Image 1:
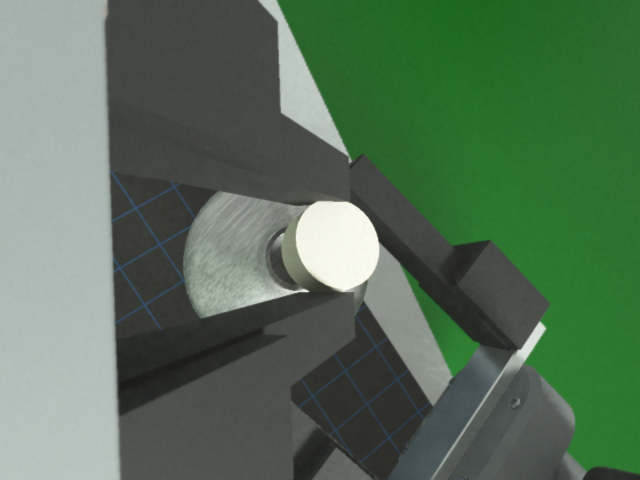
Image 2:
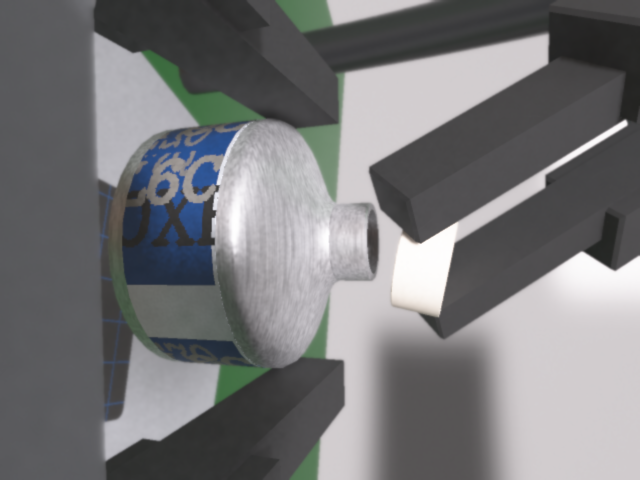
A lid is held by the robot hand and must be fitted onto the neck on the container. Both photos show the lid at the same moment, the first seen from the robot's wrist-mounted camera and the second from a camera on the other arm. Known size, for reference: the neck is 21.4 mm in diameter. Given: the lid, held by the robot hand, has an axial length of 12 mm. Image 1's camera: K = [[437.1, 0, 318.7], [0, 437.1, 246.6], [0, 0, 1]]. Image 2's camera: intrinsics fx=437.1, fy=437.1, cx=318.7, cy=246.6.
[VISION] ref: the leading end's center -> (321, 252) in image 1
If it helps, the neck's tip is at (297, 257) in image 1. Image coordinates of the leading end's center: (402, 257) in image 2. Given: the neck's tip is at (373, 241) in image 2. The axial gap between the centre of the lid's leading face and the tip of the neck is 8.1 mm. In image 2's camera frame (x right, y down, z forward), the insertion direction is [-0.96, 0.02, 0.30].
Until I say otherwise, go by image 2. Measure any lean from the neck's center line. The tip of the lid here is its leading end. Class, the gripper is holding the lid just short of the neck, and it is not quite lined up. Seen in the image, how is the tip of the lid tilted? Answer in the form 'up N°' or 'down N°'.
up 12°
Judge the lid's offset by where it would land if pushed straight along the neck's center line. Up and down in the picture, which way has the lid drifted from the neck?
Down
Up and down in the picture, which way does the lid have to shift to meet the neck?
Up
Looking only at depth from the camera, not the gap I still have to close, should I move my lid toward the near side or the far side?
Toward the far side.
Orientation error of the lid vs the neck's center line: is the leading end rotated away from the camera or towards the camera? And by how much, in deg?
0°
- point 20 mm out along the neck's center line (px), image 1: (314, 250)
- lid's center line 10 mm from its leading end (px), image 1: (336, 244)
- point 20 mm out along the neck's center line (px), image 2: (449, 239)
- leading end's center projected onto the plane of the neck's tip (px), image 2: (371, 257)
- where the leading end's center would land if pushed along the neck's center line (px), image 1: (314, 255)
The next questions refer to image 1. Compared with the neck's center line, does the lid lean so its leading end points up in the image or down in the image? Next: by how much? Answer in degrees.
5° down
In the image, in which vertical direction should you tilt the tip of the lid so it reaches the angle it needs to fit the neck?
Up
